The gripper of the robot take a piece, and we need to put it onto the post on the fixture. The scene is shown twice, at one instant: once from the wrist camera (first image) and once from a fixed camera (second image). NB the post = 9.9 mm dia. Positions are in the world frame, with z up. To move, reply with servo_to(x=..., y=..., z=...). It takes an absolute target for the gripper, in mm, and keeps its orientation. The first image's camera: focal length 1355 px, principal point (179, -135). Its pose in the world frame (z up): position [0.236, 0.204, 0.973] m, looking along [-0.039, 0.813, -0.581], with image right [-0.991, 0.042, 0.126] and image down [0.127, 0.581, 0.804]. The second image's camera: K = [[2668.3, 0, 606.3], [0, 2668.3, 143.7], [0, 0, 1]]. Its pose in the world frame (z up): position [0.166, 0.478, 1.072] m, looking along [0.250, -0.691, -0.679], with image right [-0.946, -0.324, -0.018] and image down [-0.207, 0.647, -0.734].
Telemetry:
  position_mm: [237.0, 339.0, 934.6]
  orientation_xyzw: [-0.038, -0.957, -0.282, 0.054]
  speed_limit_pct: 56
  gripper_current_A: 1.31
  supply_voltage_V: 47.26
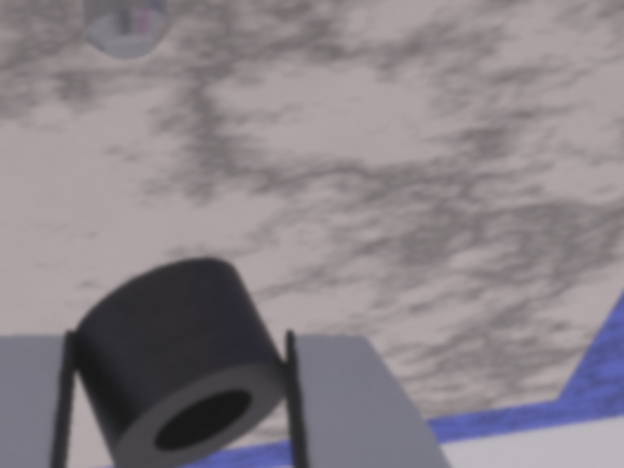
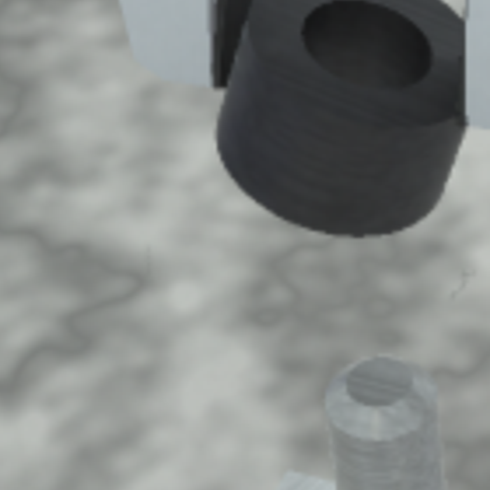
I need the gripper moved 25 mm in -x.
servo_to(x=212.0, y=339.0, z=934.6)
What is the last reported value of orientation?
[-0.038, -0.957, -0.282, 0.054]
